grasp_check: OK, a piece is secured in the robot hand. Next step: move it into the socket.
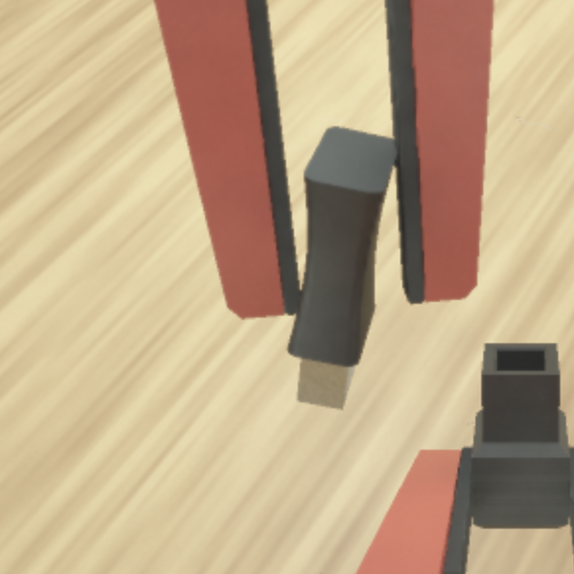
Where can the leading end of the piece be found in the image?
(325, 387)

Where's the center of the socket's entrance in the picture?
(520, 358)

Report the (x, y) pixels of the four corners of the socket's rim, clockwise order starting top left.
(497, 347), (544, 347), (545, 370), (495, 370)

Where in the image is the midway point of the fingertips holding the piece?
(354, 302)

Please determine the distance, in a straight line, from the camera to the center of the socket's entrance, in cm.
14.1 cm

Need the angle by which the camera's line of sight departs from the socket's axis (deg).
70°

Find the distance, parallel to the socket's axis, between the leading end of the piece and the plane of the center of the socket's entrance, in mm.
1.7 mm

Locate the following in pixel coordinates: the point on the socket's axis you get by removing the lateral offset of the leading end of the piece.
(520, 347)

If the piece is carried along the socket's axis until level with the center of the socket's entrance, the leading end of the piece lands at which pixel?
(326, 400)

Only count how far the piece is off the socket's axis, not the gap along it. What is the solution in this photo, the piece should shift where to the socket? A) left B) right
B

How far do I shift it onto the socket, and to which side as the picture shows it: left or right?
26.2 mm to the right

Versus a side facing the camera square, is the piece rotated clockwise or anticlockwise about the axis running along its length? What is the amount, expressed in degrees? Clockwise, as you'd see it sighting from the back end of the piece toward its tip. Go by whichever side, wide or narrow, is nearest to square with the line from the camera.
Clockwise, 6°

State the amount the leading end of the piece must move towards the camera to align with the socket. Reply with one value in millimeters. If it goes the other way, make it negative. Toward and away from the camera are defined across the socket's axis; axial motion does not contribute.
-13.2

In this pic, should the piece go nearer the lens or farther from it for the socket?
Farther

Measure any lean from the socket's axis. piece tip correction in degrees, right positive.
11

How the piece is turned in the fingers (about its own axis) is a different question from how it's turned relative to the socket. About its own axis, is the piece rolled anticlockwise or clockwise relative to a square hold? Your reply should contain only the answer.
Clockwise

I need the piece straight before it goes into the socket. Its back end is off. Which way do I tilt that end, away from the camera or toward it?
Away from the camera.

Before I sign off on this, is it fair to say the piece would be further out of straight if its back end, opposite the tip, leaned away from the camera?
No
